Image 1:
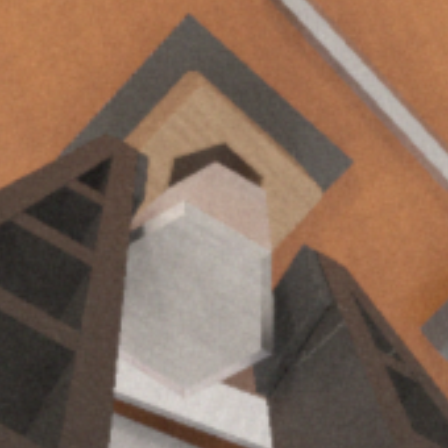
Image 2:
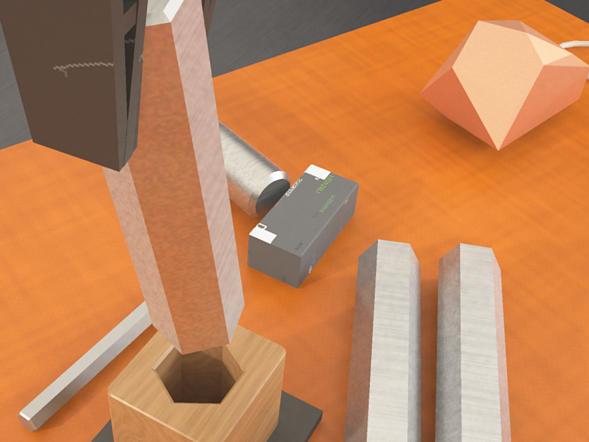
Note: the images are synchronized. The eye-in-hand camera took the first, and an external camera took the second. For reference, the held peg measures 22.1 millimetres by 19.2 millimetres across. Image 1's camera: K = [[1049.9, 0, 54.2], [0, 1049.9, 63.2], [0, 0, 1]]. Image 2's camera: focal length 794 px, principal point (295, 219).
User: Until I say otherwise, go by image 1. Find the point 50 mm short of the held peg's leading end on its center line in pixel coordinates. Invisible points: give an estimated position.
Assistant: (203, 250)
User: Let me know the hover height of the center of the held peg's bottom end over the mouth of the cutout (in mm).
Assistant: 22.1 mm
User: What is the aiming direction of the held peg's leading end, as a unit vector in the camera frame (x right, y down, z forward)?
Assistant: [0.19, 0.04, 0.98]
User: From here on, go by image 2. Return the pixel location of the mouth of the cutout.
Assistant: (199, 369)
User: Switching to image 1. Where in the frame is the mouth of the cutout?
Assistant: (213, 193)
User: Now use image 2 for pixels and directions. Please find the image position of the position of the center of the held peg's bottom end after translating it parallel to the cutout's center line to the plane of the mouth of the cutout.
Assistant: (199, 373)
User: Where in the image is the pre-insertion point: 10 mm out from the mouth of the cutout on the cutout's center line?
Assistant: (199, 344)
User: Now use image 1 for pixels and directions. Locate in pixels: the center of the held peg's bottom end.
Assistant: (216, 217)
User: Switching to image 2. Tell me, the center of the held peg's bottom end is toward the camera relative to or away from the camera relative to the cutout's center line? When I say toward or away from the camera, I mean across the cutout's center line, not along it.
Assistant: Toward
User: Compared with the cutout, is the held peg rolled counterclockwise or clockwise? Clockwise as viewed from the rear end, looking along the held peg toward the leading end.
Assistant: Counterclockwise
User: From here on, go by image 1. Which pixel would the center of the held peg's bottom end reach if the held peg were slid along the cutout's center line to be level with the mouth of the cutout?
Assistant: (207, 192)
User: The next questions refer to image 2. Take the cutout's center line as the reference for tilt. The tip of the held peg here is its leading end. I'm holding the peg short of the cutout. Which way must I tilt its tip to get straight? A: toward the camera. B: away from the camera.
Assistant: A
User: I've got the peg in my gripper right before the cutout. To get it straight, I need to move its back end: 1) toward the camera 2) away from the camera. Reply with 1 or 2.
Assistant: 2
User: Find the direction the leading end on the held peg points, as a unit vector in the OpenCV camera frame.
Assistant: [0.03, 0.62, 0.78]
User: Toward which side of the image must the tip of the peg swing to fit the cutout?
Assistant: Left
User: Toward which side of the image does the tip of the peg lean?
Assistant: Right
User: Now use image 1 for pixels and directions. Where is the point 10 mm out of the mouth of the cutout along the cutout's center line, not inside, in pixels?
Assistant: (217, 204)
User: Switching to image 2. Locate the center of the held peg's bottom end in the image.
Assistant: (199, 317)
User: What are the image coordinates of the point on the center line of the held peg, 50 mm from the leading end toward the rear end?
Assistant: (167, 179)
